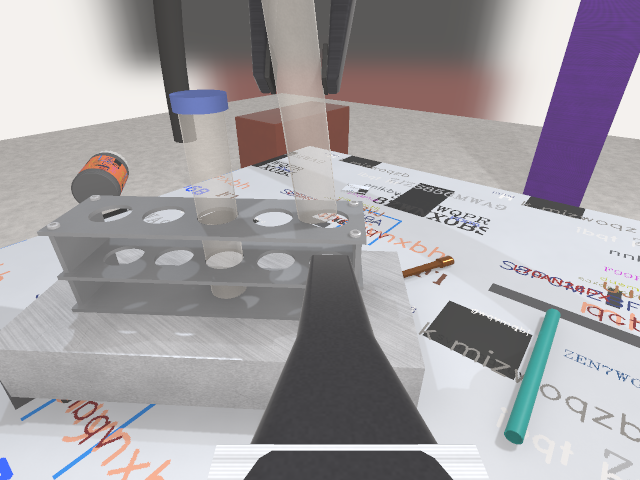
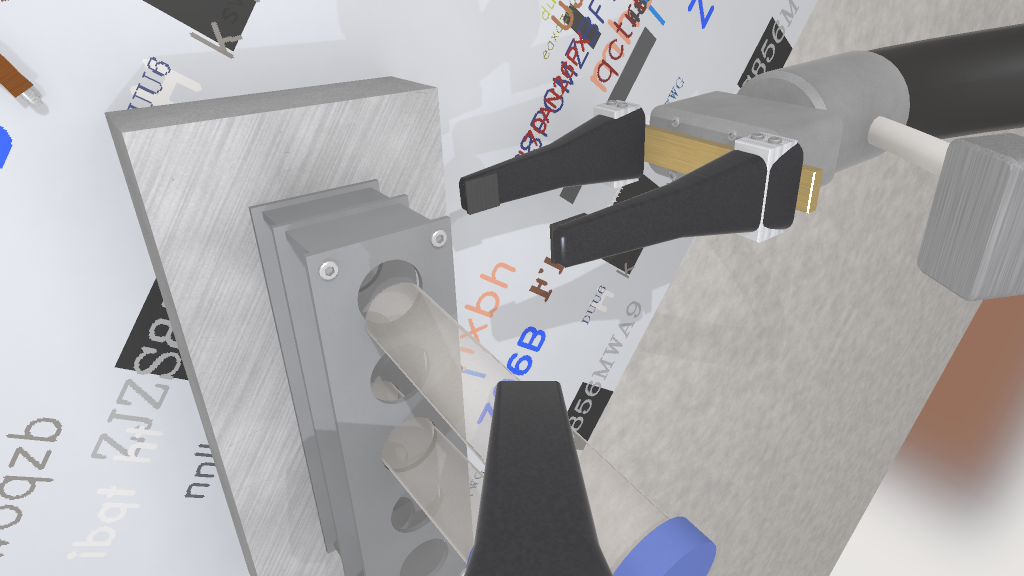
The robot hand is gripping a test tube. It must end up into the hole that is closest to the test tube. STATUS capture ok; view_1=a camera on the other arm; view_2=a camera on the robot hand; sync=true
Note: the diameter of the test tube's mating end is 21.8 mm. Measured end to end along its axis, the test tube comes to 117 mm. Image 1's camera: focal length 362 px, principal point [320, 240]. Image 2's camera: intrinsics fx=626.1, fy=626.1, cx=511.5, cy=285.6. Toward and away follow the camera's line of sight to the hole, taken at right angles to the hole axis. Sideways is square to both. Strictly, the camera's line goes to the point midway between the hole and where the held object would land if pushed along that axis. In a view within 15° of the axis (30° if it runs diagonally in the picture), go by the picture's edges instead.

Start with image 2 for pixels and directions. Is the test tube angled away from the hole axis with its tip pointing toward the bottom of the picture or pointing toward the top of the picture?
up
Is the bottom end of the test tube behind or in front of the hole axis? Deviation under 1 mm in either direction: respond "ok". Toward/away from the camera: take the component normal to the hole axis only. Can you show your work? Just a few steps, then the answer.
Image 2: tip at [395, 311], hole at [391, 293]
Image 1: tip at [317, 215], hole at [328, 218]
Let g be the gap along the axis, d the offset away from image 2's camera, and s the offset downward in image 2
s ≈ 3.6 mm
In image 2 it looks 4.5 mm out along the axis: 0.58 g + 0.81 d - 0.01 s = 4.5
In image 1 it looks 1.3 mm out along the axis: 0.89 g - 0.26 d + 0.36 s = 1.3
Solving: g = 1.4 mm, d = 4.6 mm
=> behind
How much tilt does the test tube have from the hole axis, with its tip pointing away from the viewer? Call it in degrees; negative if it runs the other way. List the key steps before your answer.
If it were straight, the test tube would be seen about 37° from end-on
It's seen about 42° from end-on
Its back end leans 42 - 37 = 5° away from the viewer, so its tip points toward the viewer
=> -5
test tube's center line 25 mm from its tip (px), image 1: [311, 172]
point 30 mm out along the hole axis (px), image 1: [328, 166]
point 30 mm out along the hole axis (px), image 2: [439, 331]
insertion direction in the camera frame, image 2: [-0.60, -0.35, 0.72]
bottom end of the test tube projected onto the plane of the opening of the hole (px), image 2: [393, 309]
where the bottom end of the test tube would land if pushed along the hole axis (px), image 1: [317, 218]
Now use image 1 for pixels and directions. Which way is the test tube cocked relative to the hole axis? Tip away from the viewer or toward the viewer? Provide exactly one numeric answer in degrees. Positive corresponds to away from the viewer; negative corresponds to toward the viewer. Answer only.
-1
